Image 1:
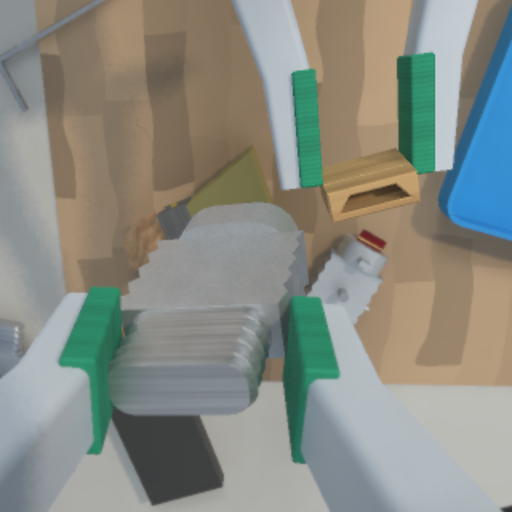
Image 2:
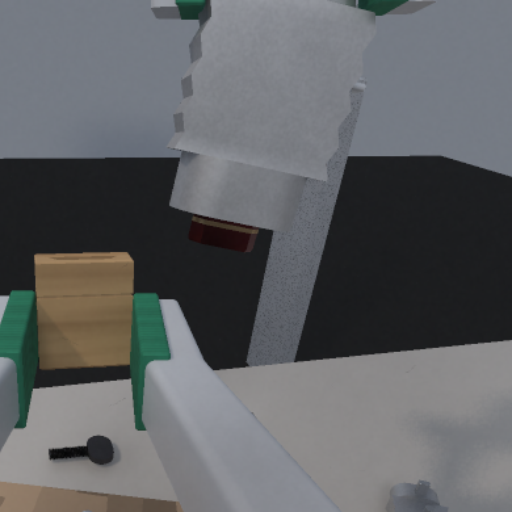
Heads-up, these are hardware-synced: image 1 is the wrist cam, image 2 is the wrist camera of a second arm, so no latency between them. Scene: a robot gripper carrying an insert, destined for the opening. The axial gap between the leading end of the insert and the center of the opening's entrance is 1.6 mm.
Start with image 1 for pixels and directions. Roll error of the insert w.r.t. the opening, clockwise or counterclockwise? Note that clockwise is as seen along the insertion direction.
Clockwise
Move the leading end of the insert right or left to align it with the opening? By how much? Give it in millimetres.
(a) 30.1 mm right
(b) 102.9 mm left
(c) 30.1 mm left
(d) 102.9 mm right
a
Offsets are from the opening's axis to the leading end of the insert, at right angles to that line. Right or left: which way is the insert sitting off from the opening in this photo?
left
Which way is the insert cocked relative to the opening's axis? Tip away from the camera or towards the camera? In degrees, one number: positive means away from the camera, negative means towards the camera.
-1
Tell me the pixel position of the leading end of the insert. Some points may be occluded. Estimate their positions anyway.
(246, 229)
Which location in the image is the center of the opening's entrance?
(373, 198)
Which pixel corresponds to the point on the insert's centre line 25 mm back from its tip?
(225, 277)
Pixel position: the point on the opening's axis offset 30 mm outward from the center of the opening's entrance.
(400, 241)
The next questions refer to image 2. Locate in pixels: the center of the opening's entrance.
(83, 256)
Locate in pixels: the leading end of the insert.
(221, 246)
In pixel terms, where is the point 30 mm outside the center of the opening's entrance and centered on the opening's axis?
(82, 103)
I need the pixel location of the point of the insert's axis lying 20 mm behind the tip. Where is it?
(247, 151)
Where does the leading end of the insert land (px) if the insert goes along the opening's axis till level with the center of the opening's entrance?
(220, 254)
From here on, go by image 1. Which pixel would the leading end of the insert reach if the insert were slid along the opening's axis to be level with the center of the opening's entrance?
(246, 227)
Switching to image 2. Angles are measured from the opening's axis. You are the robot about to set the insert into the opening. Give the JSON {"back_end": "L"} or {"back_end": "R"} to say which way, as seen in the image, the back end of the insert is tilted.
{"back_end": "R"}
